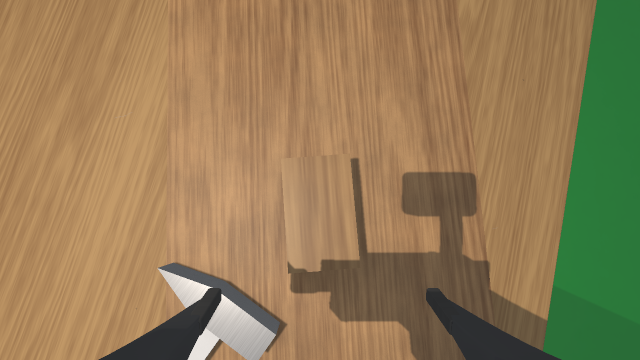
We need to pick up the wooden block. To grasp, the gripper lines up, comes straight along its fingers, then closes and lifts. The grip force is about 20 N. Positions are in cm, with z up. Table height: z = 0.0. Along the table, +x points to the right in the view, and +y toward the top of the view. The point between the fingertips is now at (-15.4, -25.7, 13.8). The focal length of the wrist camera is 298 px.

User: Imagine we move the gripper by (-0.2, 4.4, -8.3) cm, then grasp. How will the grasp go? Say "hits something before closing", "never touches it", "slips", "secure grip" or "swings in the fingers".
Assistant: never touches it
